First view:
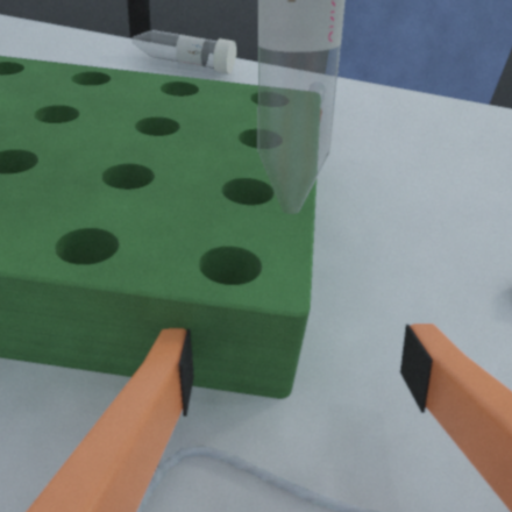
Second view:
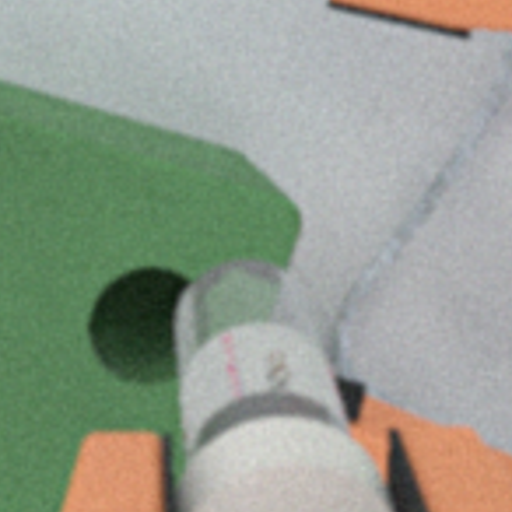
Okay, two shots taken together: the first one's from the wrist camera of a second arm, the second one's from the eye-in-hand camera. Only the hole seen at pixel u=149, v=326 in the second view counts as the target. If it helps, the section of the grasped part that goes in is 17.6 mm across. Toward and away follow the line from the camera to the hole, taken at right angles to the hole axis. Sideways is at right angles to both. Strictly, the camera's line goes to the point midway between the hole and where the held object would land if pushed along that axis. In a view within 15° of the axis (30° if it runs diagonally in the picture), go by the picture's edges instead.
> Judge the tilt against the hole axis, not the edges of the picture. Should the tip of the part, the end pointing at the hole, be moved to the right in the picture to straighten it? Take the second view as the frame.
No
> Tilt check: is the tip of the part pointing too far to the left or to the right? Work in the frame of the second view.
right
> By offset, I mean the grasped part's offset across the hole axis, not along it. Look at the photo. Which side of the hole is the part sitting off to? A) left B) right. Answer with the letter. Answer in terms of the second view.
B
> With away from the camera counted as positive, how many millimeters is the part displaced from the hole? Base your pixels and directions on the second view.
-7 mm
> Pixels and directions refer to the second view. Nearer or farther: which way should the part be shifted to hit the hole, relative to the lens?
Farther
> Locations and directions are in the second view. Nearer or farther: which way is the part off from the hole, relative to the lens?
Nearer
